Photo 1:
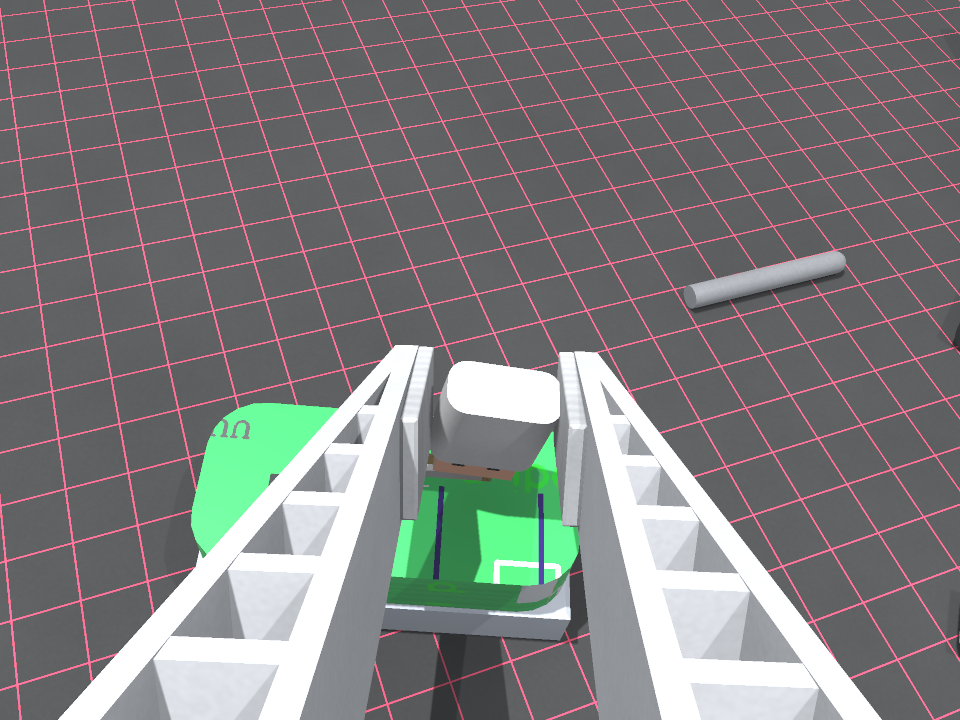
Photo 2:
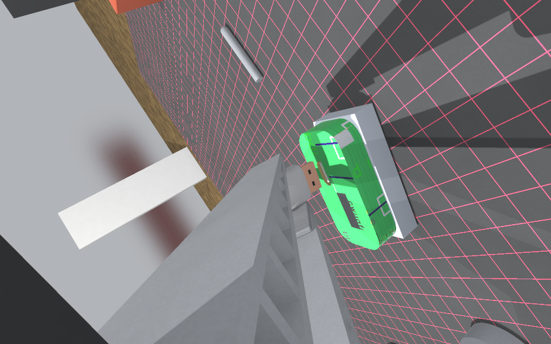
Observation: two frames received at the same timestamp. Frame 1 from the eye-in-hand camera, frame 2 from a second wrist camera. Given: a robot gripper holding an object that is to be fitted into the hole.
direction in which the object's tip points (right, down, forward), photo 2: [0.78, -0.41, 0.46]
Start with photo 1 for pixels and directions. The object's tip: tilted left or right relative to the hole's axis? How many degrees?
left, 6.0°
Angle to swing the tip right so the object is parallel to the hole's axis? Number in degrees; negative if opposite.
6.0
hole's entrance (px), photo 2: (323, 173)
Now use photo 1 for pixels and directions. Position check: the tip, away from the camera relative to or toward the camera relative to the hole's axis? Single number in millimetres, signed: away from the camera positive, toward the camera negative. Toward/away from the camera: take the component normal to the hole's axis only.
-2.1
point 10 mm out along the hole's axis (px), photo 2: (308, 183)
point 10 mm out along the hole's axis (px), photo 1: (457, 439)
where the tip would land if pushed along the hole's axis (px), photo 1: (469, 480)
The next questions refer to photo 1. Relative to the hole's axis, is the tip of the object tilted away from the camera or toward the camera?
away
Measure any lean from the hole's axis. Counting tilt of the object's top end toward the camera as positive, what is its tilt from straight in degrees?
3.5°
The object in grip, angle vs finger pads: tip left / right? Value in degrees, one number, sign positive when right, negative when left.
-10.7
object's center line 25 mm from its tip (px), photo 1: (502, 399)
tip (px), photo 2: (315, 174)
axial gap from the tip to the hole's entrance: 6.0 mm
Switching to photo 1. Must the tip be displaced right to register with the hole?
no
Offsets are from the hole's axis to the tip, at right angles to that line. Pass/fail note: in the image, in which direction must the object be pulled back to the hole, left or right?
Left
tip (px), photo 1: (472, 464)
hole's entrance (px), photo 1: (453, 467)
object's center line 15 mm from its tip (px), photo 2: (292, 186)
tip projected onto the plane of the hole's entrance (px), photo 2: (323, 168)
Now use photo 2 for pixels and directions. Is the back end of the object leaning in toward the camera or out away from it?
toward
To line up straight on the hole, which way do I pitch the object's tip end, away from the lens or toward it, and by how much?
Toward the lens, 5.8°
